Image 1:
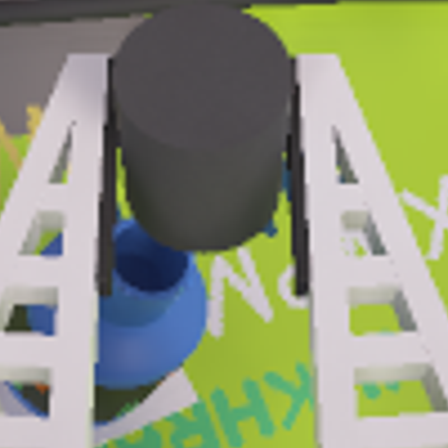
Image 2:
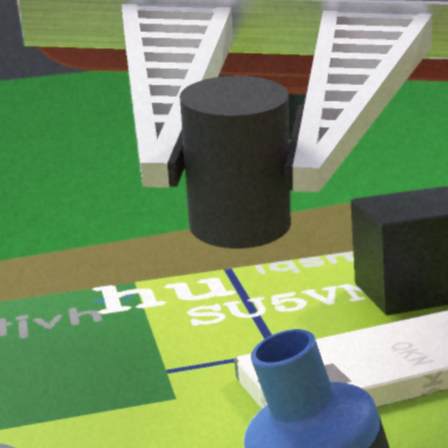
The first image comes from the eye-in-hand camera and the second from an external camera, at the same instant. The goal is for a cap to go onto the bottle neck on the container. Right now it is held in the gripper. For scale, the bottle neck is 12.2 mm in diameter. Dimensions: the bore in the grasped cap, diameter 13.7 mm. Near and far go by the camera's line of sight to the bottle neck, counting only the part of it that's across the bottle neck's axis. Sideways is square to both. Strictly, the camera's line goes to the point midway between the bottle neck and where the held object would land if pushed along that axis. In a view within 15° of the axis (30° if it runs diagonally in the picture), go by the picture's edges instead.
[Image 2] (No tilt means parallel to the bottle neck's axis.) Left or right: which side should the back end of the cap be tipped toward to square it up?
Left
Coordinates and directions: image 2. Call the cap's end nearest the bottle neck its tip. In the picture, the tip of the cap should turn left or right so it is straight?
right
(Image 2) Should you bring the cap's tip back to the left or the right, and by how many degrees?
The right, 15°
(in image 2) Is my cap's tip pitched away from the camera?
Yes.
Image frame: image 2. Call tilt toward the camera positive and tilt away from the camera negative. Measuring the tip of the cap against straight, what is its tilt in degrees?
-7°
